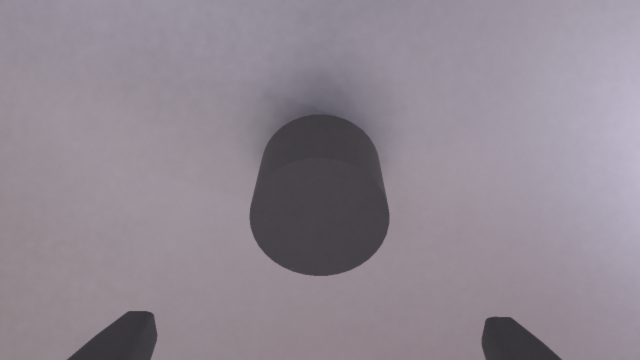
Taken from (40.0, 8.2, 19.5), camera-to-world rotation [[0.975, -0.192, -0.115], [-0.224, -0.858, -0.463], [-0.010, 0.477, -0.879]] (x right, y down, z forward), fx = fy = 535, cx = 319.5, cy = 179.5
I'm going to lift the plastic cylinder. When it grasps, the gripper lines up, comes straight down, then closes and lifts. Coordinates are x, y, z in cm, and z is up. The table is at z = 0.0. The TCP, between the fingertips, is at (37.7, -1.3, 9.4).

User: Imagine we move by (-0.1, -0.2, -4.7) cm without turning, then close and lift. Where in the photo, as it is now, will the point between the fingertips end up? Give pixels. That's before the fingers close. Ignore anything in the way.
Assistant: (320, 230)

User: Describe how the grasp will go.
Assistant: The fingers miss it, and close on air.

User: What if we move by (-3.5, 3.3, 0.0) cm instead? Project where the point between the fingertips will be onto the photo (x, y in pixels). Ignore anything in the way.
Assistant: (142, 247)

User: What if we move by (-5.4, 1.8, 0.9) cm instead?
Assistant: (78, 336)

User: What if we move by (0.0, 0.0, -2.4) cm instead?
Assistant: (320, 267)

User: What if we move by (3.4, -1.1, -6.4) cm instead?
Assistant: (420, 208)
